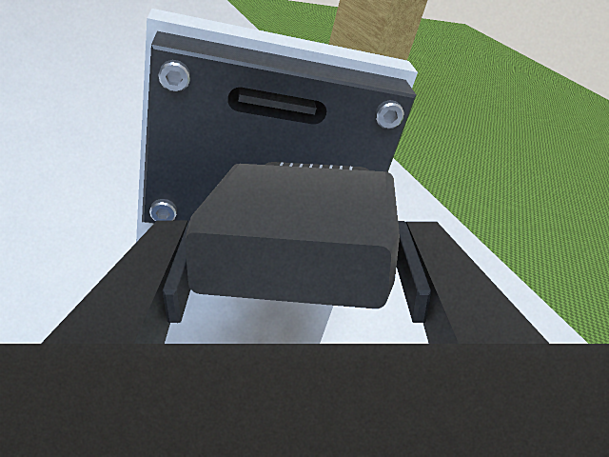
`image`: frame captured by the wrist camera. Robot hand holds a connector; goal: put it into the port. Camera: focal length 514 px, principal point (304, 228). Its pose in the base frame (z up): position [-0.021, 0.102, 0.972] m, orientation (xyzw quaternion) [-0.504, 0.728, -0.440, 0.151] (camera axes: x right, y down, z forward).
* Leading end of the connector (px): (316, 177)
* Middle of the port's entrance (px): (278, 106)
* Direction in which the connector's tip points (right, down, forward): [0.12, -0.41, 0.90]
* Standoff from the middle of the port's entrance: 24.8 mm
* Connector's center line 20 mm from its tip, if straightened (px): (330, 236)
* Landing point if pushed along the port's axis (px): (304, 123)

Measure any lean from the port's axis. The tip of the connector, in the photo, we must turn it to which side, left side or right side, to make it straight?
left

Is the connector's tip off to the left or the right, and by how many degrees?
The right, 11°

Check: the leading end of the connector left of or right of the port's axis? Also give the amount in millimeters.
5.4 mm right

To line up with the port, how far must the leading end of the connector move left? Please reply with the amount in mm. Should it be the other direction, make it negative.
+5.4

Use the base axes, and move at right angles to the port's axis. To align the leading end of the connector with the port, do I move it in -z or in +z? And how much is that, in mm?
3.3 mm +z

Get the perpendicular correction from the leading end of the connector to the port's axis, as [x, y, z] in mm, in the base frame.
[2.6, 6.7, 3.3]

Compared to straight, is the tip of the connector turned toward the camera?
No

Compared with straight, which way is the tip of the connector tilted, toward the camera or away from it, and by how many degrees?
Away from the camera, 15°

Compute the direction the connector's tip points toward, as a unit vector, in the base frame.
[0.79, -0.59, -0.16]

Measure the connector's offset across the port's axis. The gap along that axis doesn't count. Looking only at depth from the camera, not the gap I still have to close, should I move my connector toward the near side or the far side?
Toward the near side.

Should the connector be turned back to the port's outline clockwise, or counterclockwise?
clockwise

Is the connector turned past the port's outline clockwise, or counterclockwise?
counterclockwise
